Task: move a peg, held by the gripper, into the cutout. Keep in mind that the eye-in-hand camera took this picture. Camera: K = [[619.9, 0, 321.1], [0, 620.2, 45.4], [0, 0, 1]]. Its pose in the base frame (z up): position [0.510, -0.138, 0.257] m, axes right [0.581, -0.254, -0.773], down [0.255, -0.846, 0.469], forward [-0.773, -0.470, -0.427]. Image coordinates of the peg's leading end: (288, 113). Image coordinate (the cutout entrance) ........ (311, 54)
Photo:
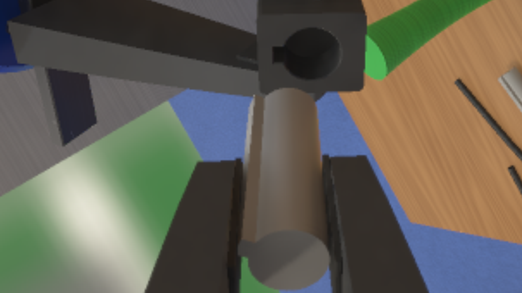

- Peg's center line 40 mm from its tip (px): (288, 255)
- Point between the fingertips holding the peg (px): (282, 177)
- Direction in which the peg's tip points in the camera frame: [-0.05, -0.44, 0.90]
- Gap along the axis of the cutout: 13.2 mm
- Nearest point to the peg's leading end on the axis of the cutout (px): (315, 85)
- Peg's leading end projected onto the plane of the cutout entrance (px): (286, 80)

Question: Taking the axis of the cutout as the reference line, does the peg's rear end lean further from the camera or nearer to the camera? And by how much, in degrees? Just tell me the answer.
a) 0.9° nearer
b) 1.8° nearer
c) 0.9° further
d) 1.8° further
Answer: b

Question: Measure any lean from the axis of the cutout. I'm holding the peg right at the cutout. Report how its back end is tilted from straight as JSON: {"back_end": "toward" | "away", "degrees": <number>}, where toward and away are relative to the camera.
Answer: {"back_end": "toward", "degrees": 1.8}

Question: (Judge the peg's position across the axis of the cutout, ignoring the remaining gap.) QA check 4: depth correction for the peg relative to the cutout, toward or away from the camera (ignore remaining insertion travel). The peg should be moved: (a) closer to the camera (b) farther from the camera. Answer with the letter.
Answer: a

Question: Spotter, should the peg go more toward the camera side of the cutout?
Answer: Yes

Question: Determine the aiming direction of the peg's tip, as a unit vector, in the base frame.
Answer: [-0.83, -0.03, -0.55]

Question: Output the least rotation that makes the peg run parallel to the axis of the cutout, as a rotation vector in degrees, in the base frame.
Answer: [1, 1, -2]

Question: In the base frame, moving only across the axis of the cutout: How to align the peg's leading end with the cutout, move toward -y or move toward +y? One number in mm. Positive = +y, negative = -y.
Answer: 4.9

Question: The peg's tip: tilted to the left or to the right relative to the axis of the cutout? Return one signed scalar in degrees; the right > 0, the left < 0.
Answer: 1.2

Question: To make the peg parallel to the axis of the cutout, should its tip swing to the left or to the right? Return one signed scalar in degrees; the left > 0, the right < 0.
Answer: 1.2

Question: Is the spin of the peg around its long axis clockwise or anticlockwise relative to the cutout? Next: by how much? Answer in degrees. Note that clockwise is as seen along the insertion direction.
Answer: Clockwise, 23.2°
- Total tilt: 2.1°
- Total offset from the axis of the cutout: 8.8 mm
